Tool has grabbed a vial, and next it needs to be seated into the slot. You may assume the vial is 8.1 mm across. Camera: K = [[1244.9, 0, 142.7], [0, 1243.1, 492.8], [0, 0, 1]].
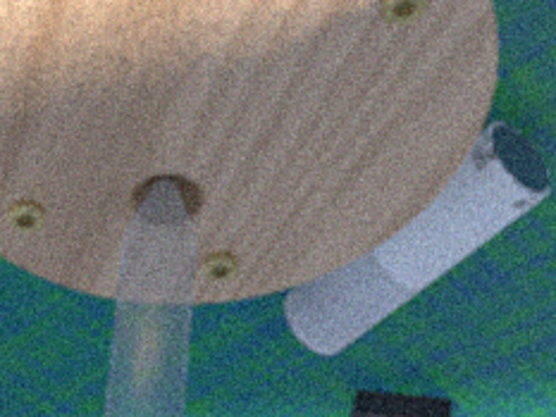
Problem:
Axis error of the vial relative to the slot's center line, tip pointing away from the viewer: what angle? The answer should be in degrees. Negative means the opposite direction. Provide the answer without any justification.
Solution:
-7

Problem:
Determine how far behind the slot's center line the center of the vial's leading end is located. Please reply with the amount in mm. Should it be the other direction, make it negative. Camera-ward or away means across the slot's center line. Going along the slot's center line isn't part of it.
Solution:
-6.0

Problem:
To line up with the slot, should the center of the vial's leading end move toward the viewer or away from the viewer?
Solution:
Away

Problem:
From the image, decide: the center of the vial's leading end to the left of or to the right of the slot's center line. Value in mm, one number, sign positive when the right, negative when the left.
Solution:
-0.1

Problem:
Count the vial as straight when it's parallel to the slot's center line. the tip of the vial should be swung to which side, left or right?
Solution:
left
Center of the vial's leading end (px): (165, 185)
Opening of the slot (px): (167, 205)
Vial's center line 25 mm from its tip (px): (147, 377)
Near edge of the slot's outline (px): (165, 179)
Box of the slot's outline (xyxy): [130, 179, 203, 231]
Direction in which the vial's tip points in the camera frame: [0.08, -0.92, 0.39]
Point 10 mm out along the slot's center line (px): (171, 269)
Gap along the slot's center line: 2.5 mm
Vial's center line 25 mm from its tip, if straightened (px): (176, 360)
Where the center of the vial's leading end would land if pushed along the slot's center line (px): (164, 169)
